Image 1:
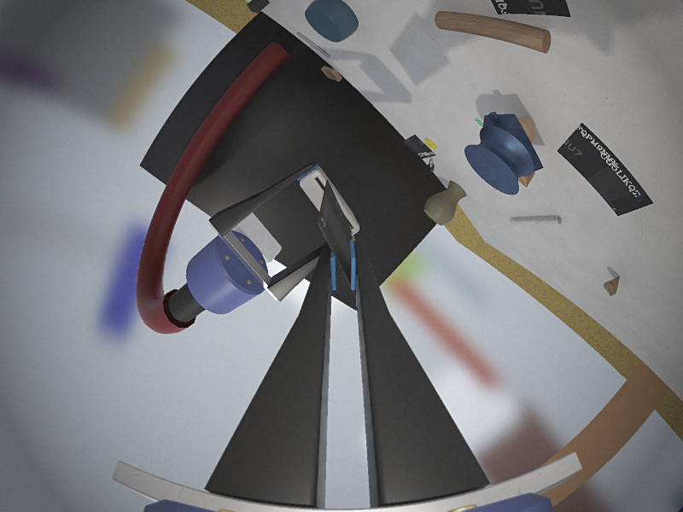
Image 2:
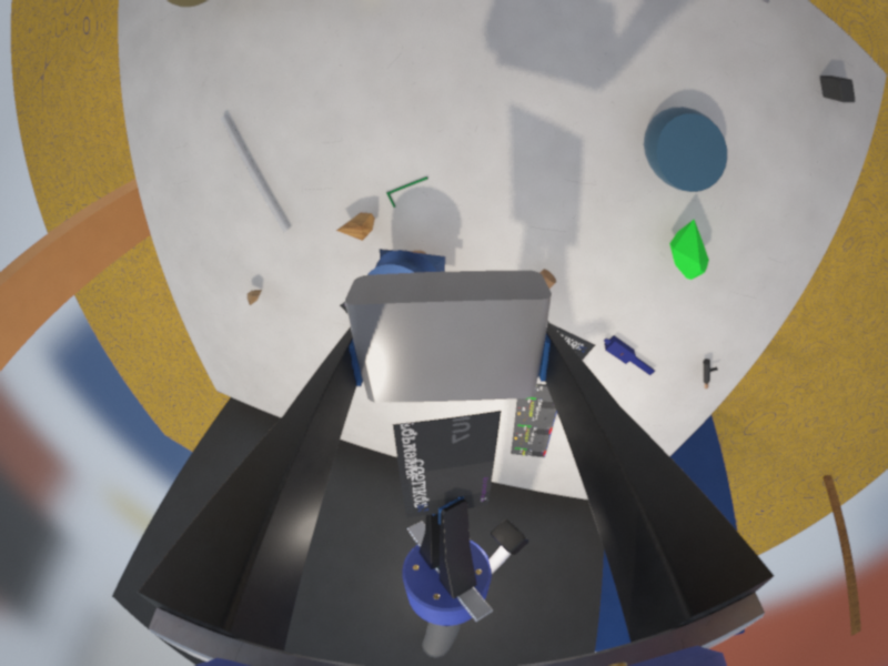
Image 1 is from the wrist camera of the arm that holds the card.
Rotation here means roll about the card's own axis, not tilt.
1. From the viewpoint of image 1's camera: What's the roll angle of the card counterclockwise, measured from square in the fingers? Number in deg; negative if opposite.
22
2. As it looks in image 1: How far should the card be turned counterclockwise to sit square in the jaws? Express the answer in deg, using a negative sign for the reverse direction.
-22
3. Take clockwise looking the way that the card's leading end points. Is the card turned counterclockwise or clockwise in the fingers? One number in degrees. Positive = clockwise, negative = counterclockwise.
-22
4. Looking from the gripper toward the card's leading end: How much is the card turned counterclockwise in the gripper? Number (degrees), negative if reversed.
22
